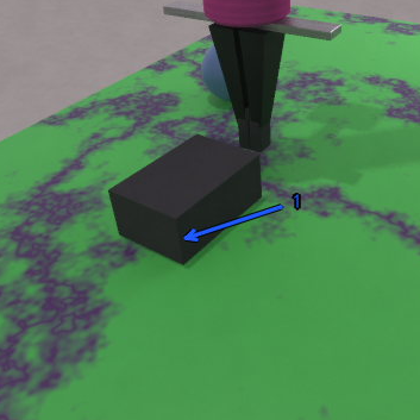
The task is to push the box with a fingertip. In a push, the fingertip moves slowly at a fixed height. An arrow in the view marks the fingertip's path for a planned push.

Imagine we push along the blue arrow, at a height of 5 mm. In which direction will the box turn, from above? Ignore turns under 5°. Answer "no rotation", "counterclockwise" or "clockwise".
clockwise
